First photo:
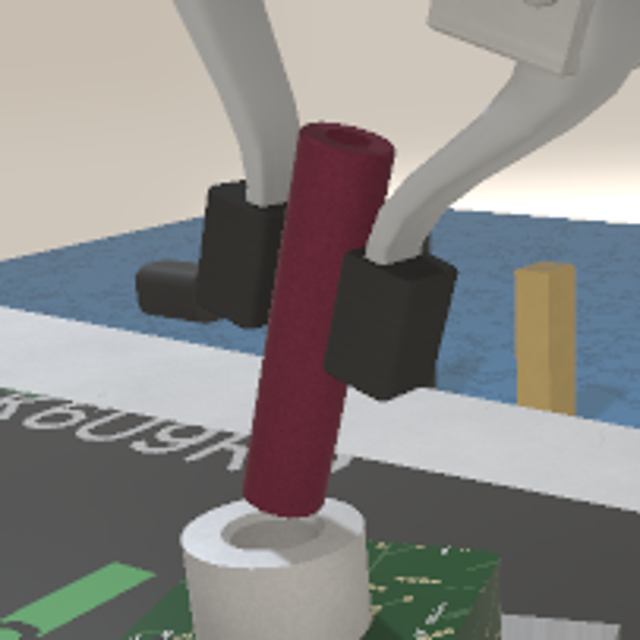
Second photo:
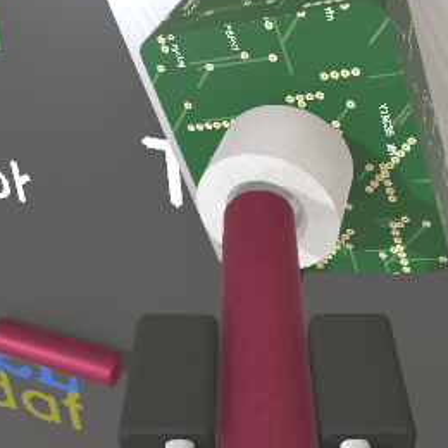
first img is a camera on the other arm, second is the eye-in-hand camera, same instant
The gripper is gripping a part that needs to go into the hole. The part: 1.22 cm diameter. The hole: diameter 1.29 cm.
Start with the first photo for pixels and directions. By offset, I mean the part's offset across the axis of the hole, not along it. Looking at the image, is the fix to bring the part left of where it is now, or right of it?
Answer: The fix is to bring it left.
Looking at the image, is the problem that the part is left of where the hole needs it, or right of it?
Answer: It's right of it.
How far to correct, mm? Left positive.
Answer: 2.0 mm
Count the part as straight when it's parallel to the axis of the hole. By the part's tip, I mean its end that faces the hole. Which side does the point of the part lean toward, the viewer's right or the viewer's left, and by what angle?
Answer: The viewer's left, 14°
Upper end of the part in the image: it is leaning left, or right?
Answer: right
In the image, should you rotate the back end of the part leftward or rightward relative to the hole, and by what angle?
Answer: Leftward, 14°
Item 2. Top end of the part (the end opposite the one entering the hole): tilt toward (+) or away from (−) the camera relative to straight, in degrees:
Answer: 11°
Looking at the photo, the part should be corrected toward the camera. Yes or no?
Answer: Yes
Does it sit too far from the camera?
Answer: Yes.
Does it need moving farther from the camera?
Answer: No.
